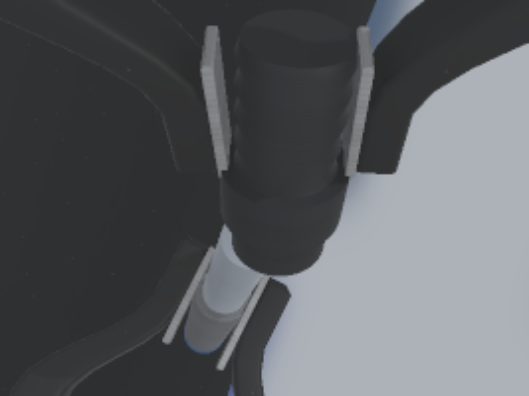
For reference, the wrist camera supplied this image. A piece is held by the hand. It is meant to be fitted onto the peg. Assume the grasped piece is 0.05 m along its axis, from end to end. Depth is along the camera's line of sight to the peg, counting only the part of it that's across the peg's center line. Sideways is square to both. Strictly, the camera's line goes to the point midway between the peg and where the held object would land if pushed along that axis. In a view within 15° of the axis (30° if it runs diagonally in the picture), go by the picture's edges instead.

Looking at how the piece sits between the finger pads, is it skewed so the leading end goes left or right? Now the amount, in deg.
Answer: left, 4 degrees
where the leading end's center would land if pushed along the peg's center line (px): (268, 253)
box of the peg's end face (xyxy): [230, 216, 274, 258]
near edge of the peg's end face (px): (241, 255)
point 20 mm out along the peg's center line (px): (268, 206)
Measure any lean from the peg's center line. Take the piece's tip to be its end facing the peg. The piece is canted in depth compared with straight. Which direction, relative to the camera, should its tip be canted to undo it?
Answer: Away from the camera
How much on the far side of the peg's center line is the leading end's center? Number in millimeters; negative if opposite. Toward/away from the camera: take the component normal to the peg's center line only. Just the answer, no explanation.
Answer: -1.7
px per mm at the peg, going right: 4.3
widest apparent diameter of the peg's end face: 45 px
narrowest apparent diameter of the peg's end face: 42 px
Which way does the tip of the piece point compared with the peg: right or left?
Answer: Right
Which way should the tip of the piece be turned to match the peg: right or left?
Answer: Left
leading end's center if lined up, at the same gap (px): (260, 221)
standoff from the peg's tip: 10.9 mm
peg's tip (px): (252, 237)
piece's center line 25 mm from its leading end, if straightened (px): (306, 196)
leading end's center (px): (277, 239)
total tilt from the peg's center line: 22 degrees
